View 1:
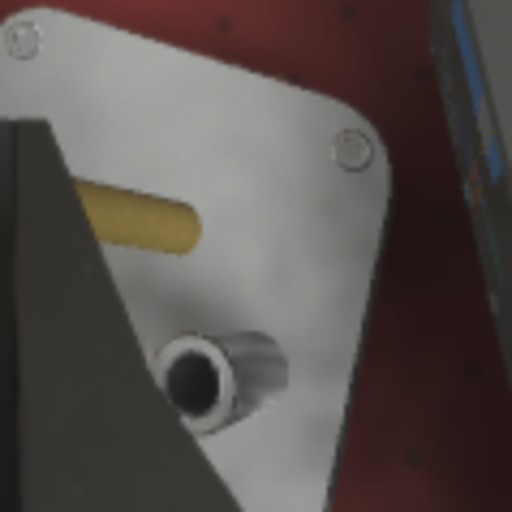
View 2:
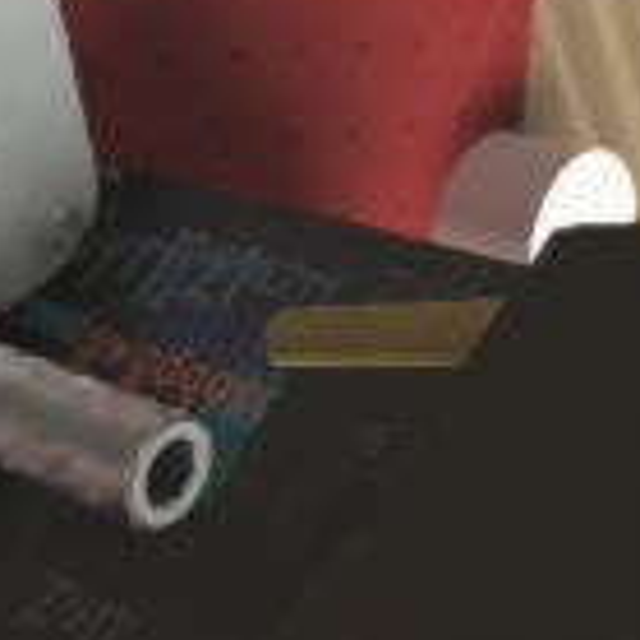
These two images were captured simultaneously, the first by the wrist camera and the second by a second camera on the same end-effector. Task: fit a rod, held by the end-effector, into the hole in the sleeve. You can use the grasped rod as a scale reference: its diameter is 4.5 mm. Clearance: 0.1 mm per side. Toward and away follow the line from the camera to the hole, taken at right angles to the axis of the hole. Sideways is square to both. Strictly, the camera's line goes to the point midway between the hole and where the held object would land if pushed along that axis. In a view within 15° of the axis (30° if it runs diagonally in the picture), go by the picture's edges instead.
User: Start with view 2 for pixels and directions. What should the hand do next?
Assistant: Tilt the rod's tail end 8° toward the bottom of the picture and 16° further from the camera, pivoting on its tip. Move the rod 11.5 mm toward the bottom of the picture and 4.5 mm nearer to the camera. Then push it straight in.
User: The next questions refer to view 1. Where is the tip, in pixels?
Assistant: [179, 228]
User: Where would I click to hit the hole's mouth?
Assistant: [192, 383]
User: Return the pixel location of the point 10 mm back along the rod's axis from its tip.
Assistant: [127, 217]
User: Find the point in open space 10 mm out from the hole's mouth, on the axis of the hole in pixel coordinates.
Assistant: [175, 387]
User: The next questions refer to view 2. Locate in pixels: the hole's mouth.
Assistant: [172, 472]
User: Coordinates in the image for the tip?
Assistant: [287, 337]
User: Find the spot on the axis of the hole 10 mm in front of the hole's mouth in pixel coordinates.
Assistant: [262, 509]
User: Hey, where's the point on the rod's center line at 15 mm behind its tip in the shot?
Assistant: [396, 335]
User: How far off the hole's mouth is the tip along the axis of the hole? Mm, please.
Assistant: 1.7 mm
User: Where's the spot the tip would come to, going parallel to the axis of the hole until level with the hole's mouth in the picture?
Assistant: [273, 333]
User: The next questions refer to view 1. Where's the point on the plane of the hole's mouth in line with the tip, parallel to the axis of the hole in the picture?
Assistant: [182, 229]
